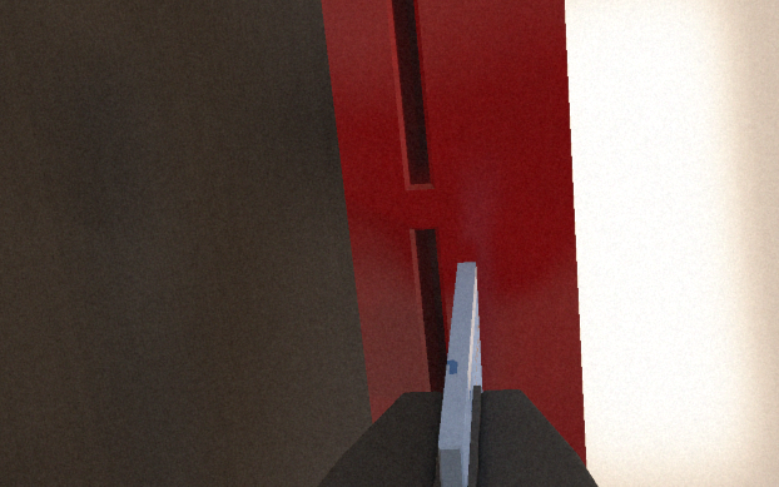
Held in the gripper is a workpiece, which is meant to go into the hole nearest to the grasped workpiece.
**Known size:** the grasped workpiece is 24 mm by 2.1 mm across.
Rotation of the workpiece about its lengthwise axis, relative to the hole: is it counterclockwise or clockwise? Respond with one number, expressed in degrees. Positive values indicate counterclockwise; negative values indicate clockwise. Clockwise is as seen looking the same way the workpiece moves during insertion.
-2
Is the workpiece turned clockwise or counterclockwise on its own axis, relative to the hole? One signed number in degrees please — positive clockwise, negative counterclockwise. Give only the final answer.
2
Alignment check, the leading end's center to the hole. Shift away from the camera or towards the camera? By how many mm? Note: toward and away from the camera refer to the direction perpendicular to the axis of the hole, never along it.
towards, 1.8 mm
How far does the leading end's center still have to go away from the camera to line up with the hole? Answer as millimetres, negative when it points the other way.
-1.8
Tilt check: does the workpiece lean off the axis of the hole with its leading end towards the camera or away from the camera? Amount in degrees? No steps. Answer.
towards, 3°
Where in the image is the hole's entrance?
(433, 323)
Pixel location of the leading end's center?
(471, 350)
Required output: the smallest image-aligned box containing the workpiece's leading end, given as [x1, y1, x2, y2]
[457, 261, 484, 433]
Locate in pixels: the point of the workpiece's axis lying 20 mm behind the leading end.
(463, 465)
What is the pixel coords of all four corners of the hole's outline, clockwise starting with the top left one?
(414, 231), (434, 230), (451, 409), (431, 410)
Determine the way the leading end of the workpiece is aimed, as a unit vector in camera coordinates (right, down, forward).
[-0.02, -0.35, 0.94]
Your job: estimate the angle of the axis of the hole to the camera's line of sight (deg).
30°
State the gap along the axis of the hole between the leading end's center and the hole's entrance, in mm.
2.2 mm
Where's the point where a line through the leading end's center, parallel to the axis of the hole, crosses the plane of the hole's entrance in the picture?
(472, 340)
